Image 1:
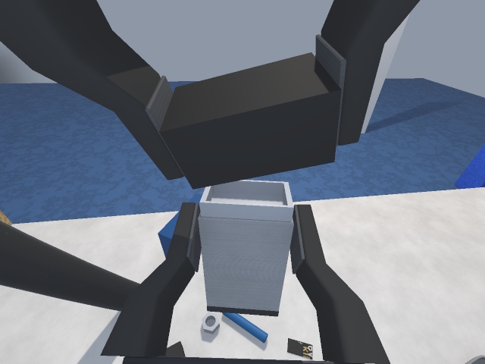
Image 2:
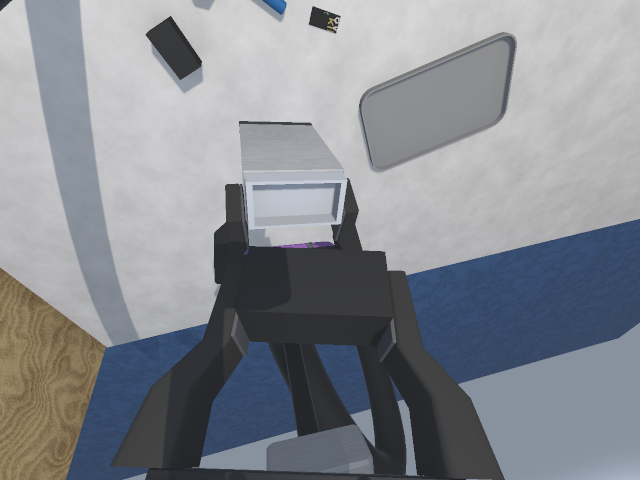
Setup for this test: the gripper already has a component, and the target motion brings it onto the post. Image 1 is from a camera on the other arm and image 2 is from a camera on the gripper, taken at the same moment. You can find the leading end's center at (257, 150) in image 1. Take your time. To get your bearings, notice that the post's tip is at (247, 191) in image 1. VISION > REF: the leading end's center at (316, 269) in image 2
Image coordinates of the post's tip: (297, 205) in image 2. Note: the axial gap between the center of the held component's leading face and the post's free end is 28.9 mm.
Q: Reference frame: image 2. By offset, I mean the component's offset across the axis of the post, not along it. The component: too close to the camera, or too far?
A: Too far

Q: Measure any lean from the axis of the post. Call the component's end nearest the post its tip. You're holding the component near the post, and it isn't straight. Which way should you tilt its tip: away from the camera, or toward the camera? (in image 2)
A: away

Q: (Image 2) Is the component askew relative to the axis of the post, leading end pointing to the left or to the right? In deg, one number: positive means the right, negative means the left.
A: 18

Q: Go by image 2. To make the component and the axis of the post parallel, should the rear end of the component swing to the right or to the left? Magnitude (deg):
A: right, 18 degrees

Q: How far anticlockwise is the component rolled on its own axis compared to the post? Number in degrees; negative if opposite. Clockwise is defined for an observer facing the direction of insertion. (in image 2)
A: 5

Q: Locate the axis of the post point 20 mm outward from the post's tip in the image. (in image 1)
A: (248, 156)

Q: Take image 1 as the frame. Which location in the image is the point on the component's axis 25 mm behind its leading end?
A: (243, 91)

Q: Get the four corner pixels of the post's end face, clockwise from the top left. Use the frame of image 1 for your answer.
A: (209, 178), (288, 182), (293, 207), (199, 202)

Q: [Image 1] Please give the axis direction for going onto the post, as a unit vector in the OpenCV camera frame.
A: [-0.02, 0.86, 0.50]

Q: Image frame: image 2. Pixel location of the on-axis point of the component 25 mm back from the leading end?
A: (314, 327)

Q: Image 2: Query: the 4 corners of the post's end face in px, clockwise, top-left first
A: (245, 182), (347, 179), (341, 224), (248, 229)

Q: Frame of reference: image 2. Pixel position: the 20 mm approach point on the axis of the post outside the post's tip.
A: (305, 229)

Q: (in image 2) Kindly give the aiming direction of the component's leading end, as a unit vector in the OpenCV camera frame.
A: [0.03, -0.80, 0.60]

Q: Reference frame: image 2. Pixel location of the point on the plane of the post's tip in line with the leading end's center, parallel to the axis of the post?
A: (303, 230)

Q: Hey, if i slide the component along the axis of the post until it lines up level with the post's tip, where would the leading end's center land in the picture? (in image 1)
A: (253, 208)

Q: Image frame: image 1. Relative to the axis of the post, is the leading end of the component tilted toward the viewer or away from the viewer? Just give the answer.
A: away

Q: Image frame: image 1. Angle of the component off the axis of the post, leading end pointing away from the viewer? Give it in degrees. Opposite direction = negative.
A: 17
